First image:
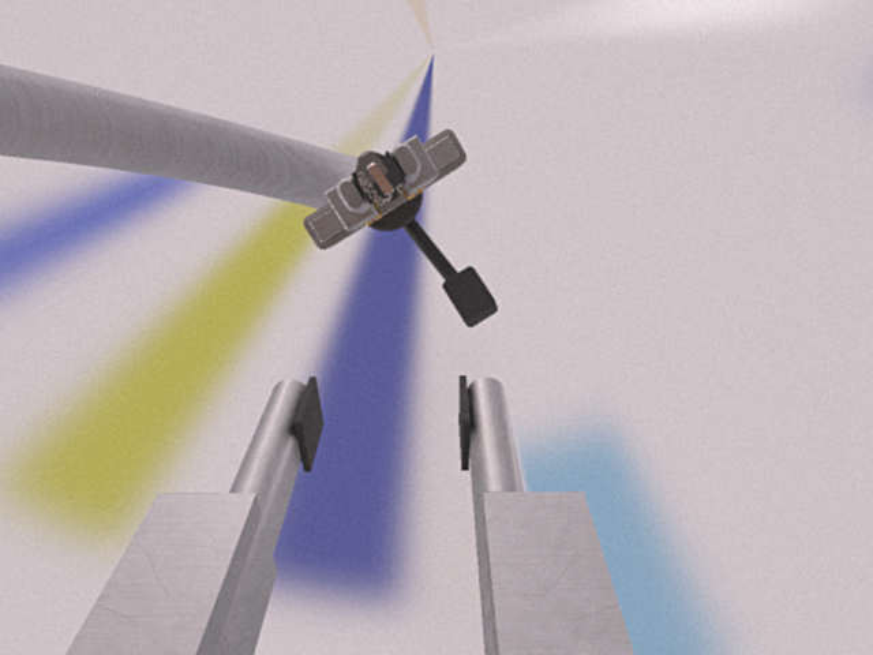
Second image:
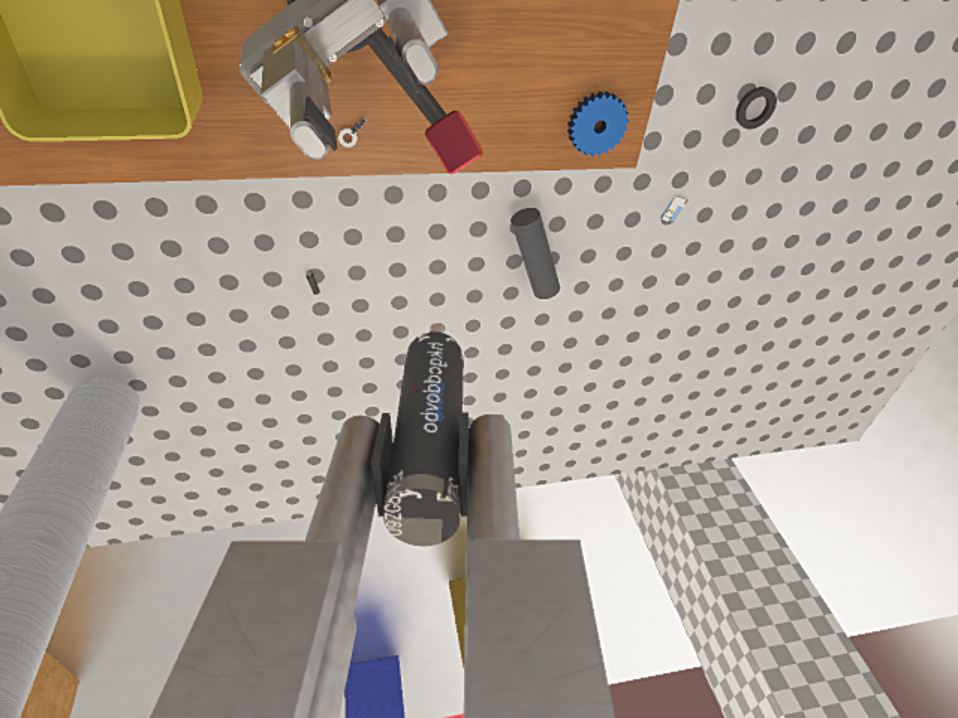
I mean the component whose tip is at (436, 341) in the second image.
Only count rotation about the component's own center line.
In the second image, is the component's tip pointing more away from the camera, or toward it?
away
